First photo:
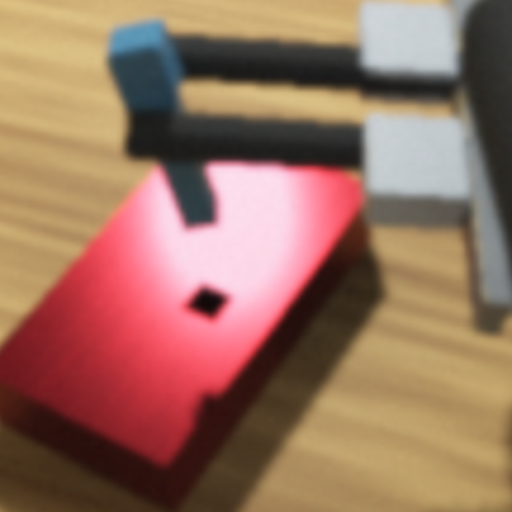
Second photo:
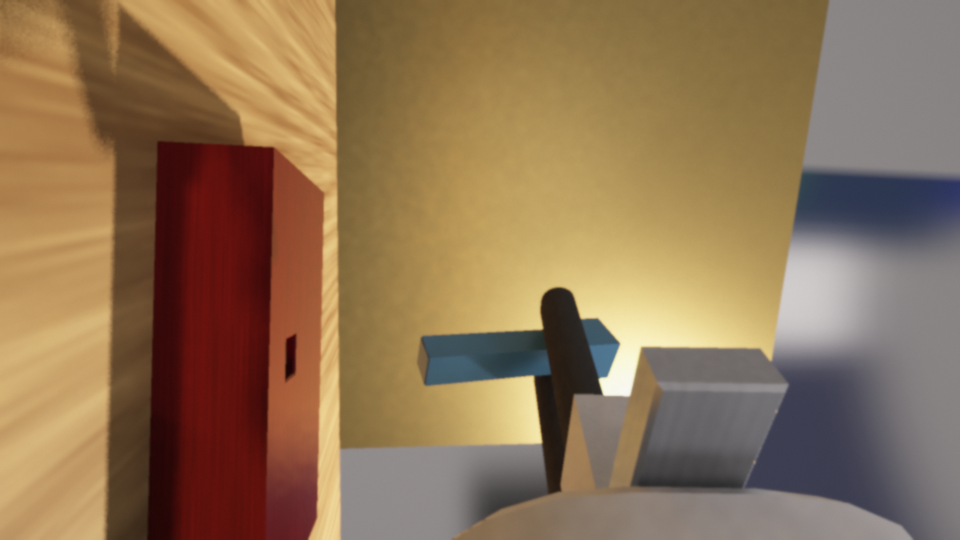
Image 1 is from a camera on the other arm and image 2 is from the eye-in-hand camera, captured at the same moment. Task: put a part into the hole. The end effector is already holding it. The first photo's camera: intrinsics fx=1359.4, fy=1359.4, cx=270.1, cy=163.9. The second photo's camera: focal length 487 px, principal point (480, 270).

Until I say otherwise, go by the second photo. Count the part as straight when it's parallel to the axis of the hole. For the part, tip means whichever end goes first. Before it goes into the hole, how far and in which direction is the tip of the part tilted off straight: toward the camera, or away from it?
13° toward the camera
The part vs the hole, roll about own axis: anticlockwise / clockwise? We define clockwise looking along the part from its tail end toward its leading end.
Anticlockwise
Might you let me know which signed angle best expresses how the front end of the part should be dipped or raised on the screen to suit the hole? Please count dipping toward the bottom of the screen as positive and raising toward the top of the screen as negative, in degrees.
-4°
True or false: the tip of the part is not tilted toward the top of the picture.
True
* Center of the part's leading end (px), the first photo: (203, 218)
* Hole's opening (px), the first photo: (207, 302)
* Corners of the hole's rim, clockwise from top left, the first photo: (202, 282), (233, 296), (213, 322), (182, 307)
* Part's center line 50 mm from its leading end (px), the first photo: (138, 50)
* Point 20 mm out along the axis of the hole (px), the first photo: (202, 250)
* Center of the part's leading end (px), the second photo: (422, 360)
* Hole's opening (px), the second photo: (290, 357)
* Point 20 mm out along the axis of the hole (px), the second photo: (376, 356)
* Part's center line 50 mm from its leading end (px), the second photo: (594, 348)
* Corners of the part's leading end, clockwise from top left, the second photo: (420, 338), (427, 358), (423, 383), (416, 362)
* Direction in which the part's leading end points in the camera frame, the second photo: [-0.93, 0.00, -0.36]
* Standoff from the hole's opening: 31 mm
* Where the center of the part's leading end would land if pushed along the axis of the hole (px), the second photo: (290, 361)
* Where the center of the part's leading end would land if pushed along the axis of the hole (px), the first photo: (212, 300)
